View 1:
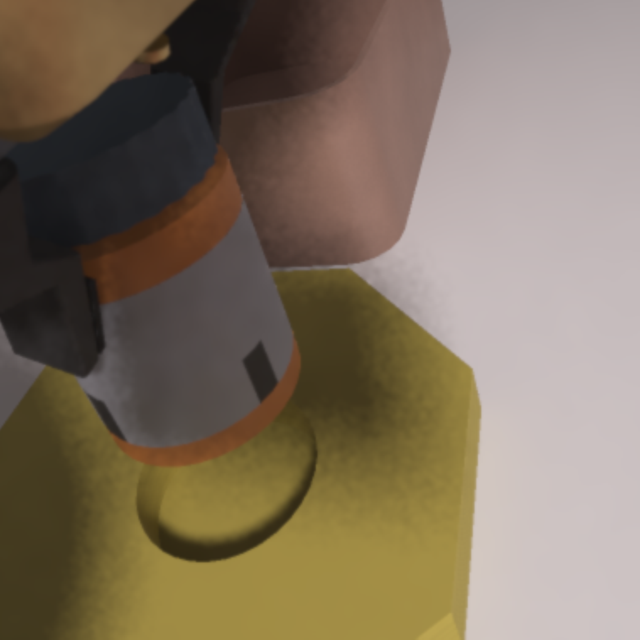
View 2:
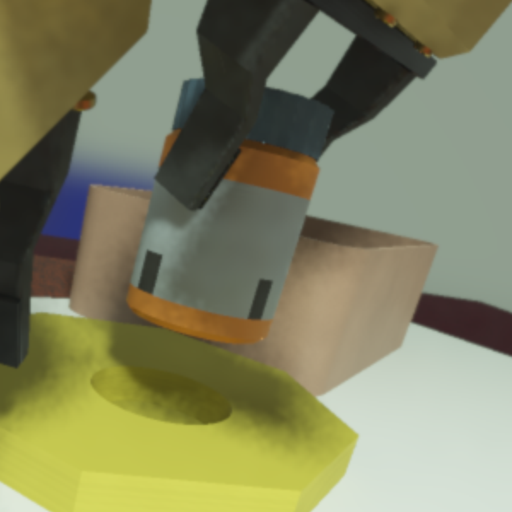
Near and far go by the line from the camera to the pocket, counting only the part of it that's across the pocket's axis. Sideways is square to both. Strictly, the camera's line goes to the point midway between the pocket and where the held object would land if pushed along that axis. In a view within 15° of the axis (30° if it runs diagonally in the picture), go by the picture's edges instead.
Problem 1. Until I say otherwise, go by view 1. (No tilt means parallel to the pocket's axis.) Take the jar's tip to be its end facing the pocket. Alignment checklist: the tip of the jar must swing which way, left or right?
right
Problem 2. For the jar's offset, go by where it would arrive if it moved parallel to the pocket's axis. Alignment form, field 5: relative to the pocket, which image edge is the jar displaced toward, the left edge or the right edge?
Right edge
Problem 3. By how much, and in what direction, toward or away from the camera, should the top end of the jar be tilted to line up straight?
2° toward the camera
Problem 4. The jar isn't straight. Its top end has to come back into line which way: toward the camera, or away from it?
toward
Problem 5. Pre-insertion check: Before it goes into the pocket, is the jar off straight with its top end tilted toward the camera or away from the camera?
Its top end is tilted 2° away from the camera.
